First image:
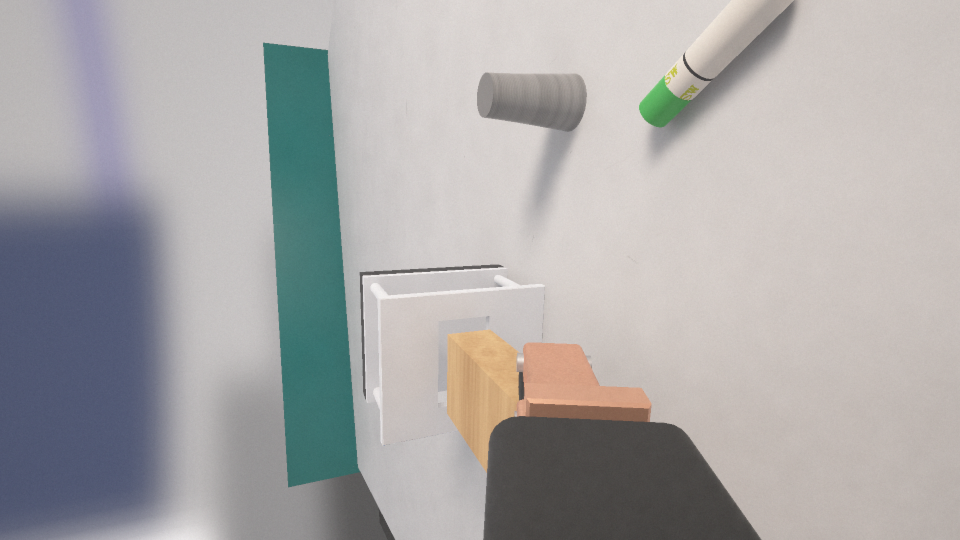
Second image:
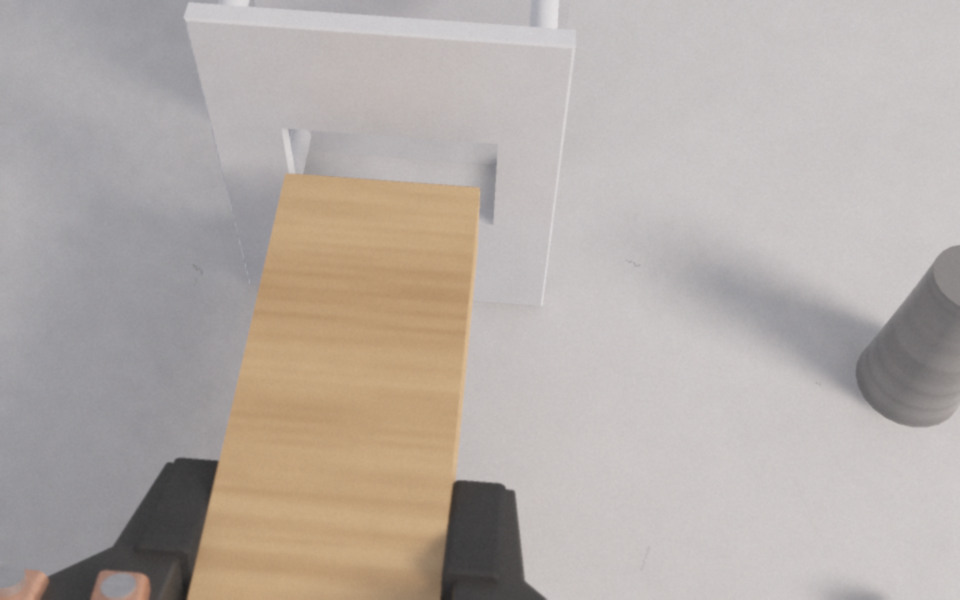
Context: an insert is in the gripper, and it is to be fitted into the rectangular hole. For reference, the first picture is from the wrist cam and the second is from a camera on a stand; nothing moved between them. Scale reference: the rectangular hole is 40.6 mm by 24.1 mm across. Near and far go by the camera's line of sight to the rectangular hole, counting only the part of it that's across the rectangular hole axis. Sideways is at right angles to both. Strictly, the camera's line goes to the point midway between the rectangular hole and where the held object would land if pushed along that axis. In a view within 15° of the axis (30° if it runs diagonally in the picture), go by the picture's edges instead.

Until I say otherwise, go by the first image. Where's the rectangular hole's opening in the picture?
[463, 361]
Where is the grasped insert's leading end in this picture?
[467, 370]
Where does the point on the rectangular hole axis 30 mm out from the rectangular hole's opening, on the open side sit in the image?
[490, 390]
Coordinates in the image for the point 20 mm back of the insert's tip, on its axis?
[485, 390]
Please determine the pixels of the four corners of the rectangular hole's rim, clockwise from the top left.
[438, 321], [489, 316], [487, 399], [438, 407]
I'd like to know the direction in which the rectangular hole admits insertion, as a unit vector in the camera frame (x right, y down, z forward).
[-0.38, -0.19, 0.90]
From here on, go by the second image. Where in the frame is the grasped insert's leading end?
[385, 209]
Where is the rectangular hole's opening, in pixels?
[391, 178]
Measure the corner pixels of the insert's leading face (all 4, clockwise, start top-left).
[293, 173], [474, 186], [472, 242], [302, 229]
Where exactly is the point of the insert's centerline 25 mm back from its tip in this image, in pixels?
[368, 318]
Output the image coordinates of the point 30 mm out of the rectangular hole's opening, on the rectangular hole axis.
[372, 304]
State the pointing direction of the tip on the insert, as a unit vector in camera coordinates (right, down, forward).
[0.07, -0.82, 0.57]
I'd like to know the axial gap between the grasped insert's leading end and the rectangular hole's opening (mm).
9.2
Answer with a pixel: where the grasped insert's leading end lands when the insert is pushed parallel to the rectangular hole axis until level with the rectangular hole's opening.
[391, 172]
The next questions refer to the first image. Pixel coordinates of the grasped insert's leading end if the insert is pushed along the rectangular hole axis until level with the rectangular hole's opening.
[460, 362]
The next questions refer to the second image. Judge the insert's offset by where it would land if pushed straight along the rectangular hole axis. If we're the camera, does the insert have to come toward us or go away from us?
away from us
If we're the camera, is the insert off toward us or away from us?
toward us
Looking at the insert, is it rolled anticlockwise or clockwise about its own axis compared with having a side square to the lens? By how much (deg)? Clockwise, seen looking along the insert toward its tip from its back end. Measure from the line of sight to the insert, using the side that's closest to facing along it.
8.1 degrees anticlockwise
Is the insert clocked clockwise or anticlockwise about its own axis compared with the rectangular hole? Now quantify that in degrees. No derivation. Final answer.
0.0 degrees
